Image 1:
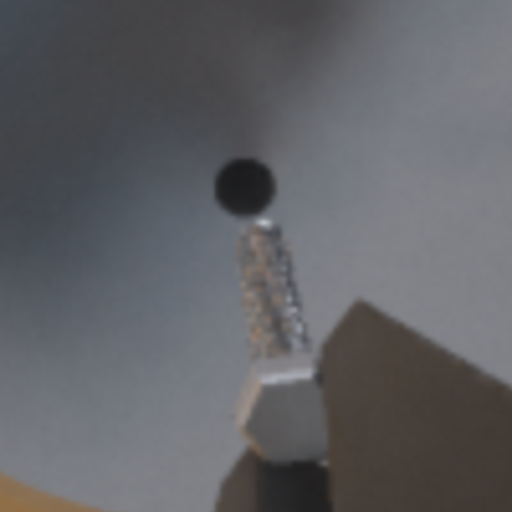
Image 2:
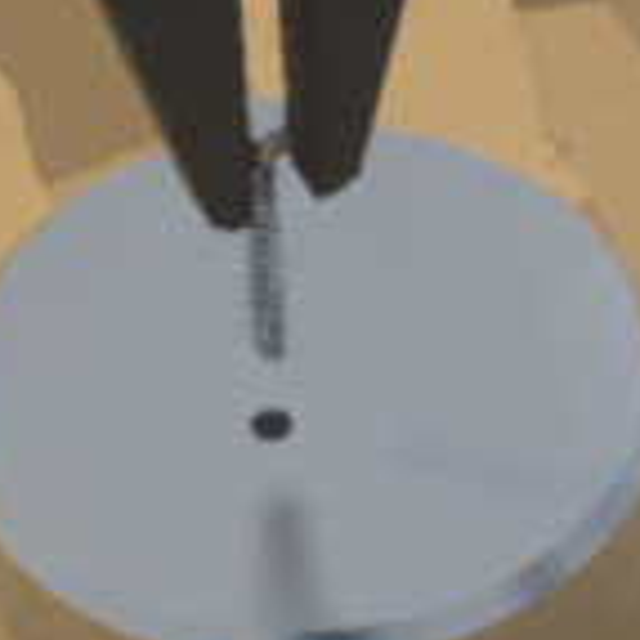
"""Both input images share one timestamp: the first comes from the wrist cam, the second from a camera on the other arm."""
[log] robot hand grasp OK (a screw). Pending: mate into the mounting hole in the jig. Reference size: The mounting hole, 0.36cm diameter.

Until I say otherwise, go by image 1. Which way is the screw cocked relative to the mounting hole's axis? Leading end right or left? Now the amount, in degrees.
Left, 1°
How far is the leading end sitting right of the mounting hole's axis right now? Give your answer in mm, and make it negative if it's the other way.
1
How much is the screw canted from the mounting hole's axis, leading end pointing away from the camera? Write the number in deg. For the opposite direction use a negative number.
-1
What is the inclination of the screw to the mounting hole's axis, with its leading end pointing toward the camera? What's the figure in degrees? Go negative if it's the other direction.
1
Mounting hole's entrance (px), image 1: (245, 187)
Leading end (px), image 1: (261, 246)
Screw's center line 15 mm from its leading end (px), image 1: (279, 345)
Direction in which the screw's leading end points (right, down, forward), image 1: [-0.03, -0.28, 0.96]
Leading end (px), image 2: (269, 349)
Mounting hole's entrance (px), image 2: (271, 424)
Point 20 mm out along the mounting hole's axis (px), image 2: (257, 248)
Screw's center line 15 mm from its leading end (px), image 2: (260, 215)
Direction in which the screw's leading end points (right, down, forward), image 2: [0.01, 0.54, 0.84]
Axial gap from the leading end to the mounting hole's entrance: 10 mm
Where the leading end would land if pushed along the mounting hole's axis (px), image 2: (276, 431)
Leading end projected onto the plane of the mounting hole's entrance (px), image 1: (256, 194)
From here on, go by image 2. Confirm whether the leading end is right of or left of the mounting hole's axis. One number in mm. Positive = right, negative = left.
0
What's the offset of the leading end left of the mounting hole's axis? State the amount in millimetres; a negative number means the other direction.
0
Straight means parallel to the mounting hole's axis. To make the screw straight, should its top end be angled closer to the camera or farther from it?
It should be angled farther from the camera.
